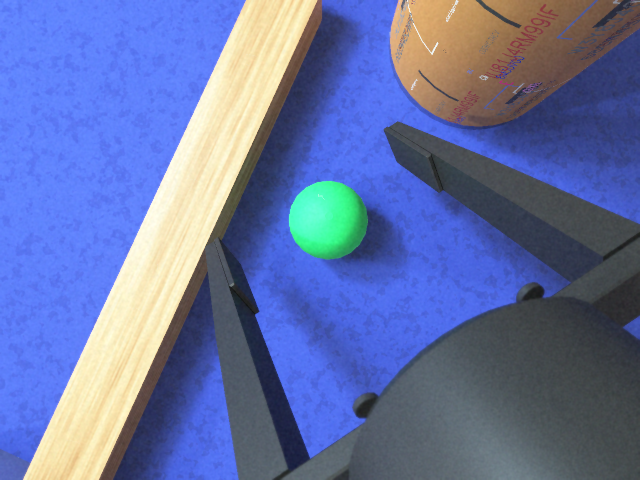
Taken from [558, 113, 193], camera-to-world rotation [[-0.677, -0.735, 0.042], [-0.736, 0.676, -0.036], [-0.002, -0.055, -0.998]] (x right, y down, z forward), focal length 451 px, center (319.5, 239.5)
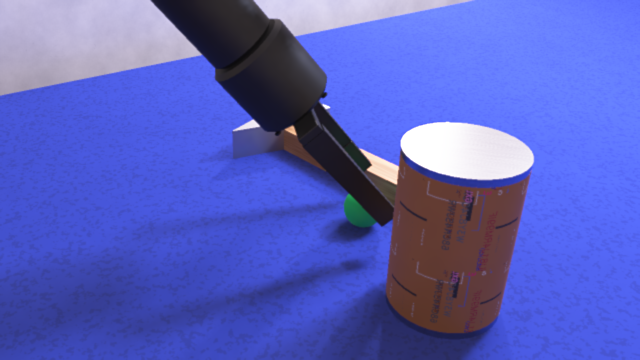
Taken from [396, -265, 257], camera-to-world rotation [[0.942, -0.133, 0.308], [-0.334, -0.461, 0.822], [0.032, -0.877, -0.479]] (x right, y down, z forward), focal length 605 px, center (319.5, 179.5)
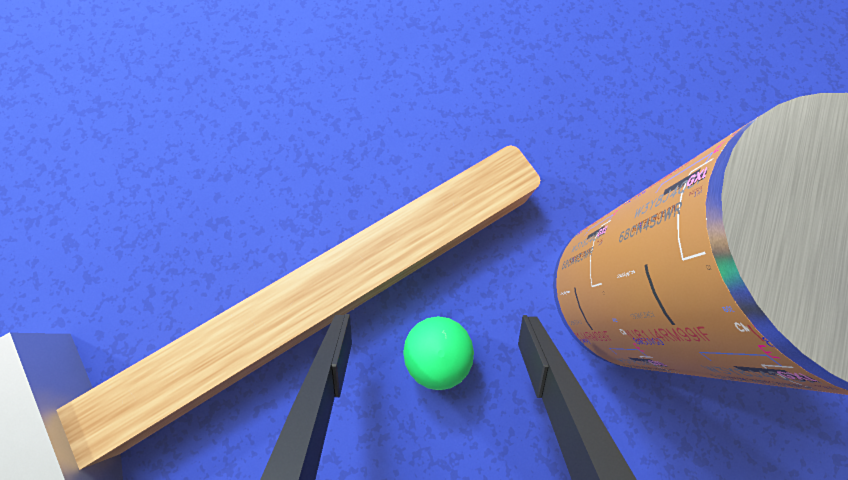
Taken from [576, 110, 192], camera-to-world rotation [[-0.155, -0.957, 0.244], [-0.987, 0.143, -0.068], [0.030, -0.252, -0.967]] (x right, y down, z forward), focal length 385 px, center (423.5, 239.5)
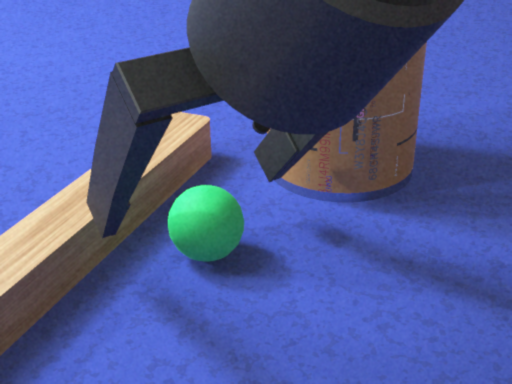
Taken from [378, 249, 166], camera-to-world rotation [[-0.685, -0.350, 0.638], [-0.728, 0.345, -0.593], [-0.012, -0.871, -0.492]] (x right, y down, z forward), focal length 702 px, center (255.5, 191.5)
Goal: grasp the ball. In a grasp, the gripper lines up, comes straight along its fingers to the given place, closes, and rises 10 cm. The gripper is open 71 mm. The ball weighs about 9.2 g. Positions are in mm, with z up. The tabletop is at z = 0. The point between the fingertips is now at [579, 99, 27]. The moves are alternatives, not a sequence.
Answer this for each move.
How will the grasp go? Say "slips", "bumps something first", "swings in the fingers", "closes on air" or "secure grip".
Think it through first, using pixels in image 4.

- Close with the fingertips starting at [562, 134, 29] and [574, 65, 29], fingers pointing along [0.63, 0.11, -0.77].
Open fingertips: [140, 234] and [258, 161]
Their height above the table: 29 mm
Way in: clear.
The fingers overlap it by 4 mm from their tips.
They meet a corner or a slope.
That's too steep for friction to hold.
Answer: slips

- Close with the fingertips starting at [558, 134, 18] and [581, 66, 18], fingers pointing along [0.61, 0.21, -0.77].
Open fingertips: [151, 263] and [244, 180]
Their height above the table: 18 mm
Way in: clear.
The fingers overlap it by 14 mm from their tips.
Width at the pads: 30 mm
Once gripped, the pads press on it head-on.
Weight: about 9.2 g
Center of mass: [206, 223]
The pads can hold that.
Answer: secure grip

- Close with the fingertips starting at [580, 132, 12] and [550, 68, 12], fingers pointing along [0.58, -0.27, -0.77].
Open fingertips: [122, 251] and [292, 219]
Their height above the table: 12 mm
Way in: clear.
The fingers overlap it by 15 mm from their tips.
Width at the pads: 30 mm
Once gripped, the pads press on it about 5° from head-on.
Weight: about 9.2 g
Center of mass: [206, 223]
The pads can hold that.
Answer: secure grip
